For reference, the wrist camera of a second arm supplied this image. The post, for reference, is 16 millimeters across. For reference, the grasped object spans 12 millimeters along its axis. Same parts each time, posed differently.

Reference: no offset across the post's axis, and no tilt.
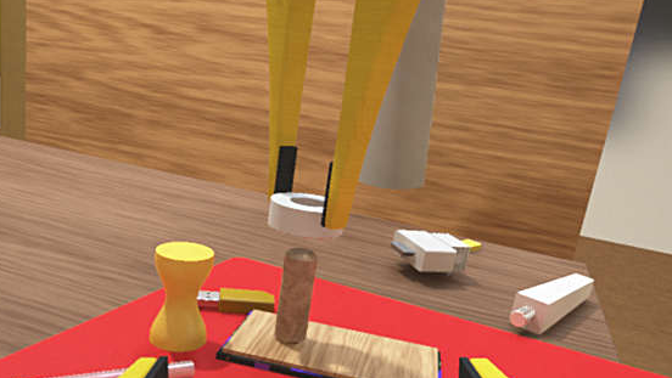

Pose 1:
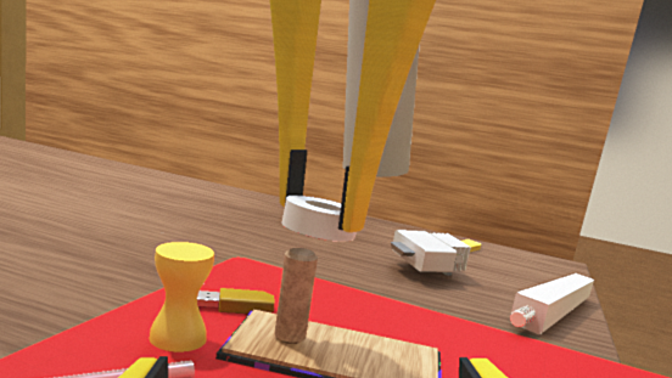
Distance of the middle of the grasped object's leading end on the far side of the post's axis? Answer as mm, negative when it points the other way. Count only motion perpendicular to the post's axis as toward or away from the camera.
+1.6
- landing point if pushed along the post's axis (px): (315, 252)

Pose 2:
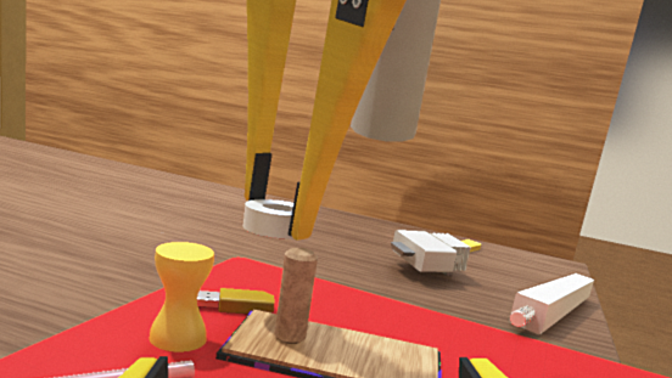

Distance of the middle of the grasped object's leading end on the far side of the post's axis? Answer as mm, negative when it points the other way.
+29.4
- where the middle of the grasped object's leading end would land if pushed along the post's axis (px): (276, 231)

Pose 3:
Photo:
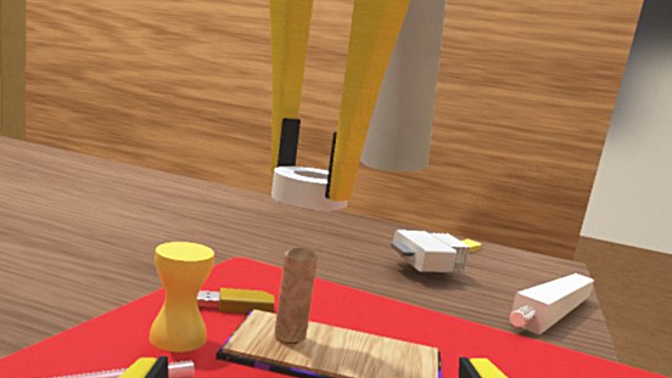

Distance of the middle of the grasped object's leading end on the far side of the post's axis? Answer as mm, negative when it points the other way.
+0.3
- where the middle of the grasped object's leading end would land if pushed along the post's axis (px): (302, 251)

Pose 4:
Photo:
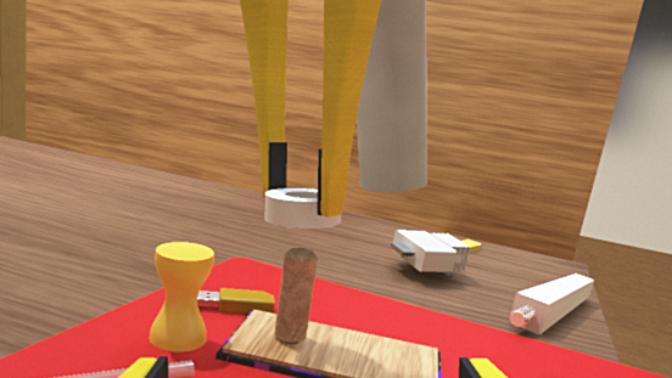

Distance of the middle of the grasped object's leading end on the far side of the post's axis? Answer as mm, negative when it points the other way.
-1.2
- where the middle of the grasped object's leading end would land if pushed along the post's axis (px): (298, 251)

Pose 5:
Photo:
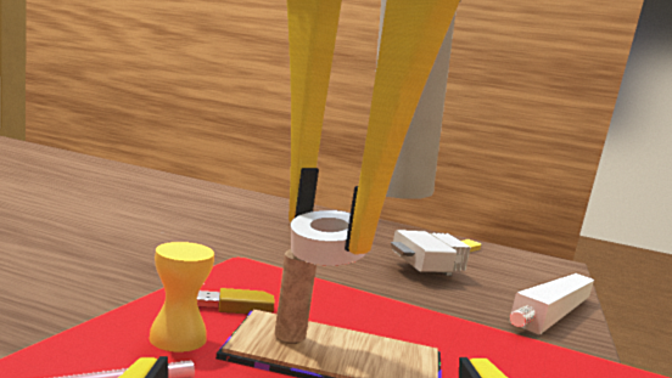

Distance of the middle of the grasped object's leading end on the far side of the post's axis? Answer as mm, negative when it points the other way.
-4.0
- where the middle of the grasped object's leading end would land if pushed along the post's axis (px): (327, 257)

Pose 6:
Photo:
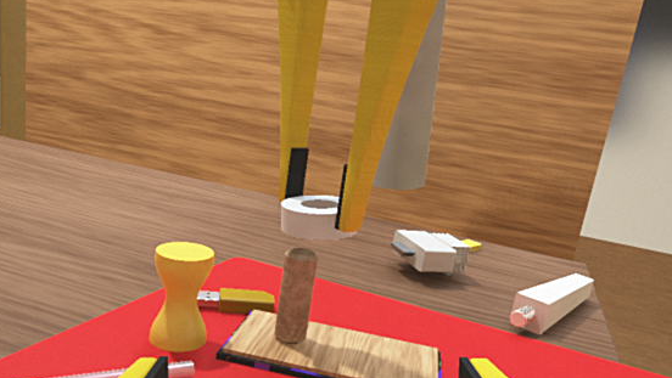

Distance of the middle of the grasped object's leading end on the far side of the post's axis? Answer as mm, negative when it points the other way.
-2.6
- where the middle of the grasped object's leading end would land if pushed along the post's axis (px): (315, 255)

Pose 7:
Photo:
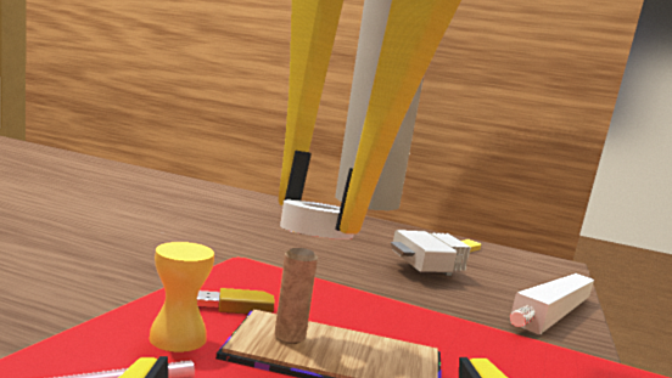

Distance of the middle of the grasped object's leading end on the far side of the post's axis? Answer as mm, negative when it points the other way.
+4.4
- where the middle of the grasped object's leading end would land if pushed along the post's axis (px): (313, 250)
